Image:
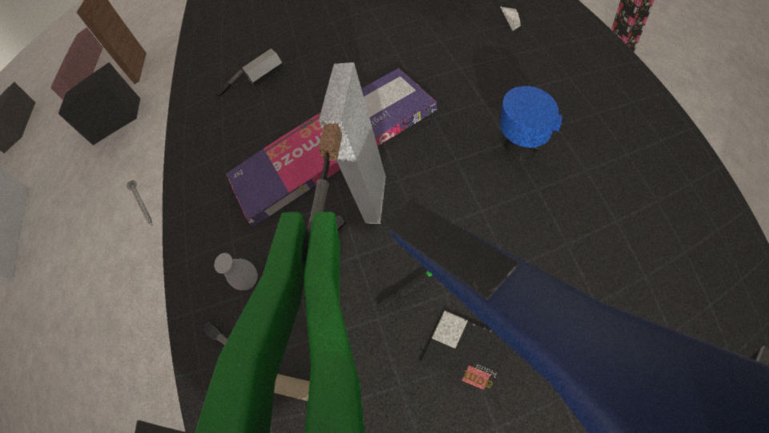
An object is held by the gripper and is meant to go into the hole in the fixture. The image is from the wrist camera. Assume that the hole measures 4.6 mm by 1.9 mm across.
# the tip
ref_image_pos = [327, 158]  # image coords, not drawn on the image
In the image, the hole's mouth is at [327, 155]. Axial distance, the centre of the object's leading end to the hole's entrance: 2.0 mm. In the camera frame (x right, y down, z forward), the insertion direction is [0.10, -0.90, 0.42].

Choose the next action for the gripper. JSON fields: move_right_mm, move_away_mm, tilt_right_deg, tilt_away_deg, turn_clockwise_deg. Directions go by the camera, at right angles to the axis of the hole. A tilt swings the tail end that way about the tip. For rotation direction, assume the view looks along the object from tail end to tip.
{"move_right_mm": -0.2, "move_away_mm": -0.1, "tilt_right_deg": 0, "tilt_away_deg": 0, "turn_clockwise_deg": 0}
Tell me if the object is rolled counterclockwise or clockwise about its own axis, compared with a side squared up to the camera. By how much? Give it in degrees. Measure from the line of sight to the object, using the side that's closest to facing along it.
Can't tell exactly from this view: somewhere between 7.0 deg clockwise and 43.0 deg counterclockwise. A closer look or another angle would help.
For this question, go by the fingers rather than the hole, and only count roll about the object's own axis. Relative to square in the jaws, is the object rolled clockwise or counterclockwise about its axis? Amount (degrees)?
Unclear from this view: probably between 11.0 deg clockwise and 40.0 deg counterclockwise. I'd look again from closer, or from another side.
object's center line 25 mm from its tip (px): [318, 205]
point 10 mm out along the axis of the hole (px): [324, 173]
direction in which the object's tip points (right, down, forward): [0.10, -0.90, 0.42]
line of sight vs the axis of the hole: 57.4 deg
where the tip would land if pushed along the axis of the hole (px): [328, 155]
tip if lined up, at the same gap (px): [327, 158]
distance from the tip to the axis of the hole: 0.2 mm
